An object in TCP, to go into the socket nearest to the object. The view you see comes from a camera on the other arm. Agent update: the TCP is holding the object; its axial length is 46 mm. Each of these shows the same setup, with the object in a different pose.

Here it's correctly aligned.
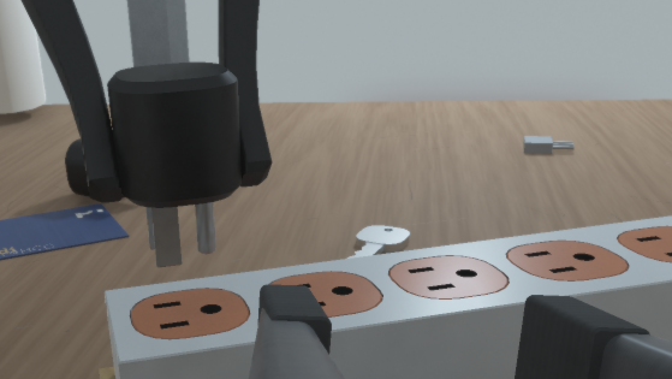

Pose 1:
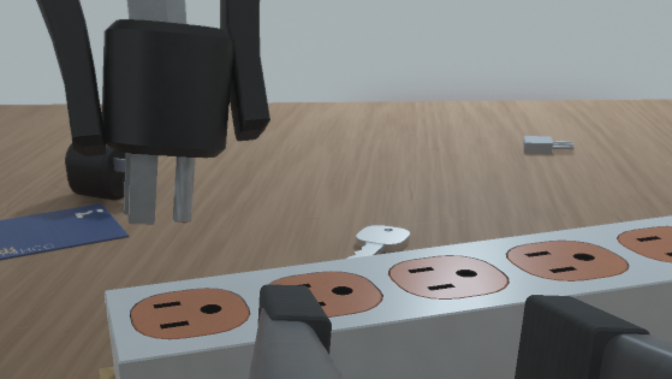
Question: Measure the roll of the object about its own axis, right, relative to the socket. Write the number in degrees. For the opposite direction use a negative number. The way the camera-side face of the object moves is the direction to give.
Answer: -0.5
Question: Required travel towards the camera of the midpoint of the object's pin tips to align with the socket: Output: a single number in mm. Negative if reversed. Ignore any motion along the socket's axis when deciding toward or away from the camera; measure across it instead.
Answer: -1.7
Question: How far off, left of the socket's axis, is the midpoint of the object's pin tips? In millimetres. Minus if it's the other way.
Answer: 5.9
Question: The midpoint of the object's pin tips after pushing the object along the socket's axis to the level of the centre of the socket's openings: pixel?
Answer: (167, 316)

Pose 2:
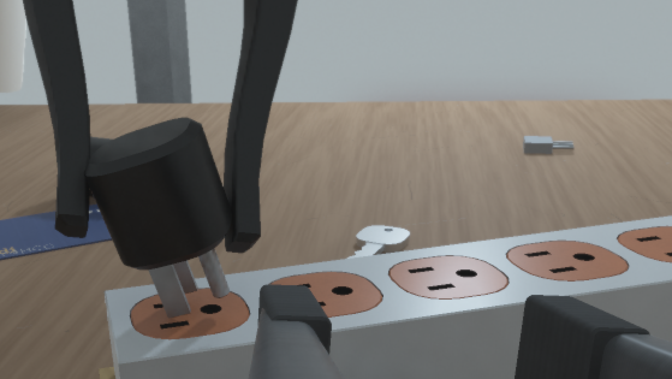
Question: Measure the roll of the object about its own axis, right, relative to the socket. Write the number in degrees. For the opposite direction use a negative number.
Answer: -19.7
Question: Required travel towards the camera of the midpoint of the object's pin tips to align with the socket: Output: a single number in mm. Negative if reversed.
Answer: 1.7
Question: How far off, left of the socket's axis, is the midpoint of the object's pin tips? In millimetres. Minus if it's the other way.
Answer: -3.5
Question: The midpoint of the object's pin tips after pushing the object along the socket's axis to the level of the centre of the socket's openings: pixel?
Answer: (202, 308)

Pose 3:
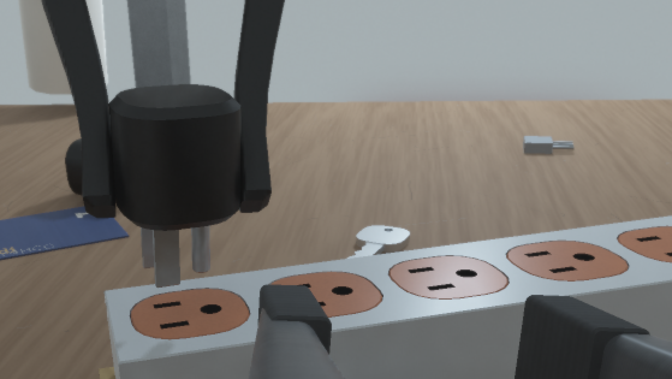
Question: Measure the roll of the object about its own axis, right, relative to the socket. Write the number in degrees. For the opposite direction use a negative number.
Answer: 7.2
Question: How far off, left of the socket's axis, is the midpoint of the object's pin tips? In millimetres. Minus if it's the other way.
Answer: 1.7
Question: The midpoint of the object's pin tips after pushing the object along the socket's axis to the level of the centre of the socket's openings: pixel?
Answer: (183, 312)

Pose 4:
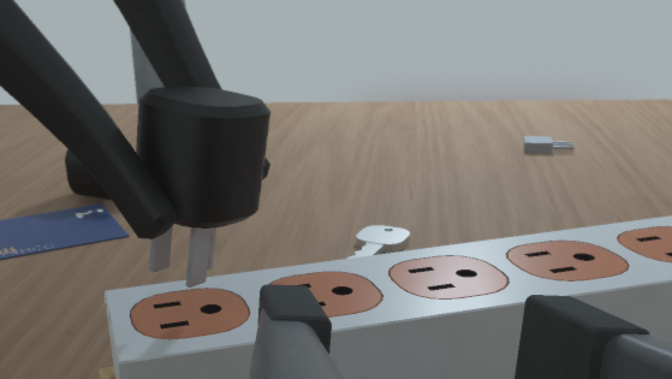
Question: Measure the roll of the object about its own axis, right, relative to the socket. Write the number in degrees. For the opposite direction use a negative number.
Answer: 39.4
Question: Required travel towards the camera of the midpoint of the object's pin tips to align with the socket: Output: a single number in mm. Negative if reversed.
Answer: 1.6
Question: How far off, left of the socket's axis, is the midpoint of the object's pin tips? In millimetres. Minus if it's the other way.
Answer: -0.9
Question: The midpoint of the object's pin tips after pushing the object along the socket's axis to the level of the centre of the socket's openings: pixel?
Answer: (192, 309)

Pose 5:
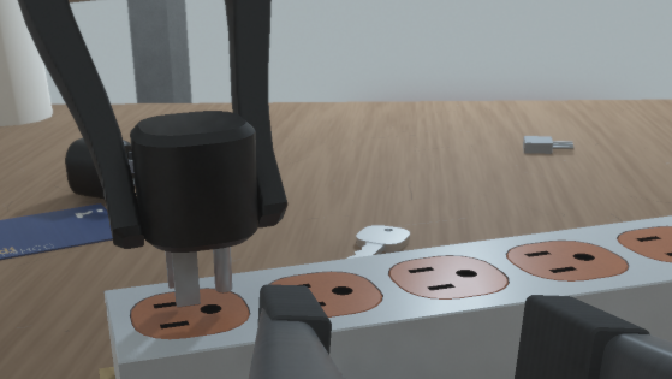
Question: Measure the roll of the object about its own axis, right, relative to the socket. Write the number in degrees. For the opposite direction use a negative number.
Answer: 0.3
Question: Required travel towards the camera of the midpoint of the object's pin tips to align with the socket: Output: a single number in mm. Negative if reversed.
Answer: 2.3
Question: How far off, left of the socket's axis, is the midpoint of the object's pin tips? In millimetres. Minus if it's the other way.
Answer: -3.9
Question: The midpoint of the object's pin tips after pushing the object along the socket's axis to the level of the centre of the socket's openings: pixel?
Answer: (203, 307)

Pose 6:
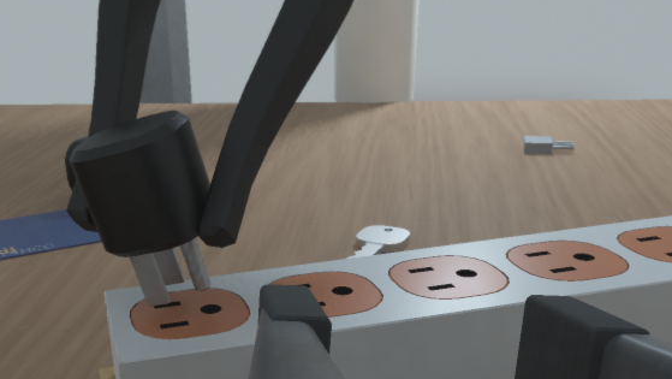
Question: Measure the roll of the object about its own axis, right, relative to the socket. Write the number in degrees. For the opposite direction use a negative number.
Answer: -29.1
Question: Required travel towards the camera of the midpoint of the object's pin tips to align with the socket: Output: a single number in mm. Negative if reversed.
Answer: 5.7
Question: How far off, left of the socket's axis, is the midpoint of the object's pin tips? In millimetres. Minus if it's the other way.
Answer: 0.9
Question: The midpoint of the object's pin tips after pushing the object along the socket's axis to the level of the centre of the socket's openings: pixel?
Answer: (185, 303)

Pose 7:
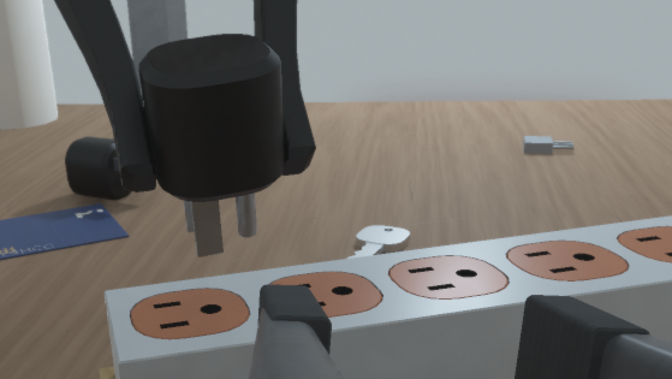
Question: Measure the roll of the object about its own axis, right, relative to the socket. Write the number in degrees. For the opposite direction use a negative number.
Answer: 0.0
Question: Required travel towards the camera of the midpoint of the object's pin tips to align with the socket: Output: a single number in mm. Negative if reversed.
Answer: -6.2
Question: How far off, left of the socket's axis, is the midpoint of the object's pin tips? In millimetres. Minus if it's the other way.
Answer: -10.4
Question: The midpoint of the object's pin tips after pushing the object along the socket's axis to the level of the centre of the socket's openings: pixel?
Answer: (229, 319)
